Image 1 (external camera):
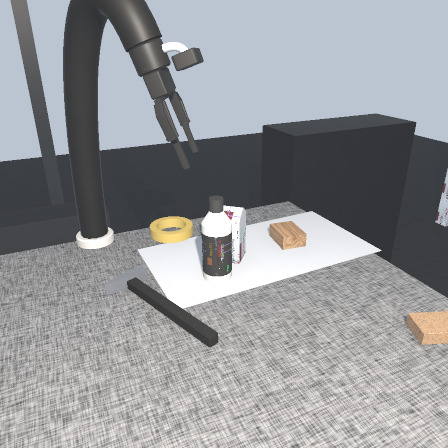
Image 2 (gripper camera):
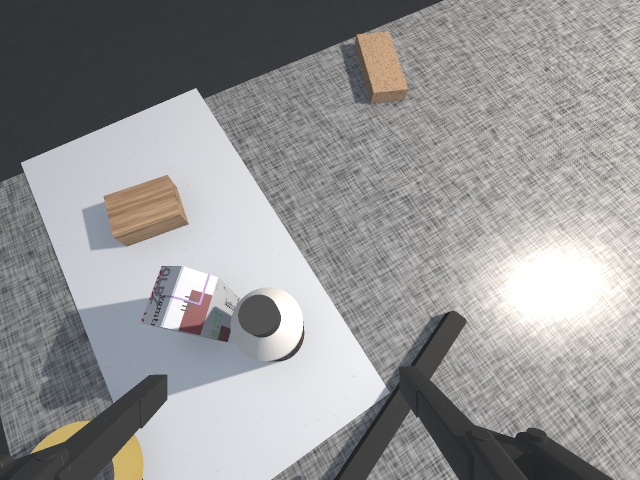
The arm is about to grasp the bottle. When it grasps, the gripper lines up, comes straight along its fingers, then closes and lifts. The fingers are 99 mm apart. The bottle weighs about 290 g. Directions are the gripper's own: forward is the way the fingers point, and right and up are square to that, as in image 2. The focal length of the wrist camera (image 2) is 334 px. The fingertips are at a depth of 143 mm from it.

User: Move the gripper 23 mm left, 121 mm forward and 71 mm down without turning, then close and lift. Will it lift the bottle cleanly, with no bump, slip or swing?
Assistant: No
